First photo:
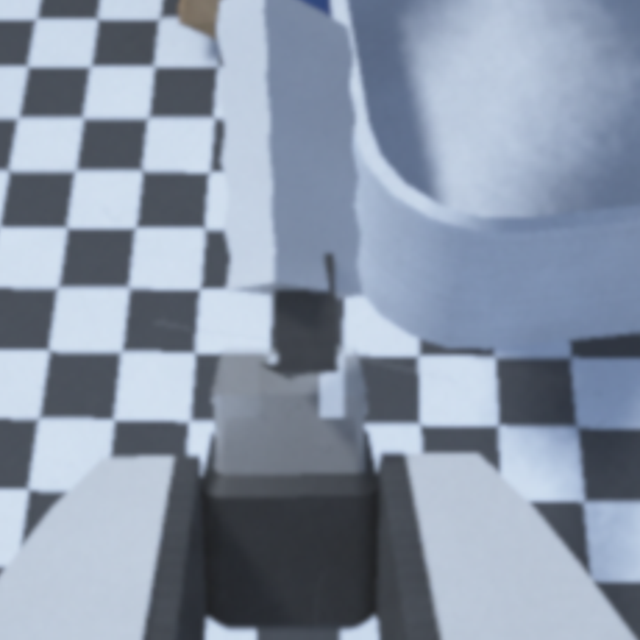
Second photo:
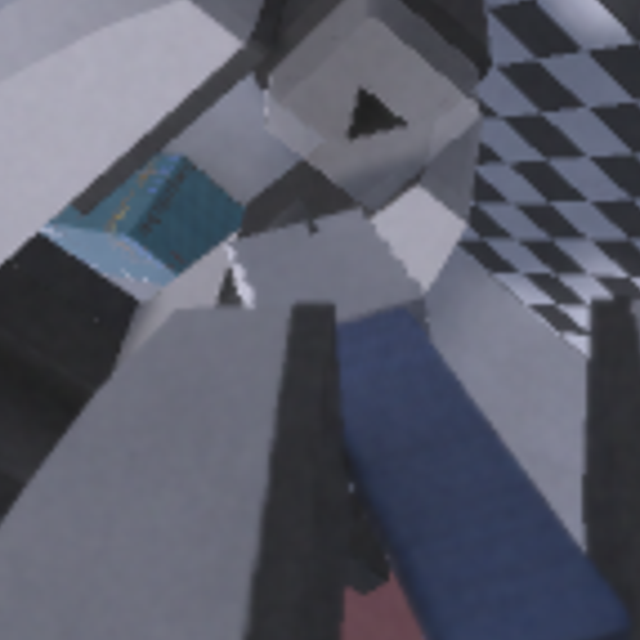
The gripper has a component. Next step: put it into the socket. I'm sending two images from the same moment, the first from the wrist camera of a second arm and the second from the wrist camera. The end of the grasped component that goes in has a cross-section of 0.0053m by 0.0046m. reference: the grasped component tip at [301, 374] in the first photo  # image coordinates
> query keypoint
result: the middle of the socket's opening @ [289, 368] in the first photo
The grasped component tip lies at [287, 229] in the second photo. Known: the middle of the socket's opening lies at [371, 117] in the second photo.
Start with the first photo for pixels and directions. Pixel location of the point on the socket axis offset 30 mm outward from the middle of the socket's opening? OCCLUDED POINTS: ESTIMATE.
[285, 19]
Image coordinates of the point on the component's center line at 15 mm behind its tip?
[293, 188]
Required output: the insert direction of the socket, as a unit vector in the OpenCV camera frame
[0.01, 0.93, 0.37]
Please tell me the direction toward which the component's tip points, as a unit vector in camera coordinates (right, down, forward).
[0.04, 1.00, 0.01]
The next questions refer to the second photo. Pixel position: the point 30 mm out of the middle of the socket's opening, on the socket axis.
[367, 329]
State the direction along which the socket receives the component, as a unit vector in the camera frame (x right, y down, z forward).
[-0.03, -0.59, 0.80]
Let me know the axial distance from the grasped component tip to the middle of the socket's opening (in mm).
3.4 mm
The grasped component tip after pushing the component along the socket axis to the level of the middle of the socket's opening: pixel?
[289, 208]
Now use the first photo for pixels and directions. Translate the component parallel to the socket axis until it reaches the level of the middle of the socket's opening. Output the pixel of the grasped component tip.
[301, 413]
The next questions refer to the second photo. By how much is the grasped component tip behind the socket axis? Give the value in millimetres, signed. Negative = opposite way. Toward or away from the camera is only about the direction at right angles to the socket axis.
9.9
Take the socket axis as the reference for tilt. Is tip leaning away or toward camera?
away
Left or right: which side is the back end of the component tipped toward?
Right
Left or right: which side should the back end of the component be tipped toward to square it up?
Left
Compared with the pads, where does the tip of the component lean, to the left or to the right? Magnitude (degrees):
Left, 15°
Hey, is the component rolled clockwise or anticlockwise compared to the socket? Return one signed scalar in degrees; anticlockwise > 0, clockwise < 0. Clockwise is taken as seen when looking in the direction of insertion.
-38
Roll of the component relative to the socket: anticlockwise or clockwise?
Clockwise
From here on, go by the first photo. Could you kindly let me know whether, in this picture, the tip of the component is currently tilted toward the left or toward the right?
The tip is tilted toward the right.
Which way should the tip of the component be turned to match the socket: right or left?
Left
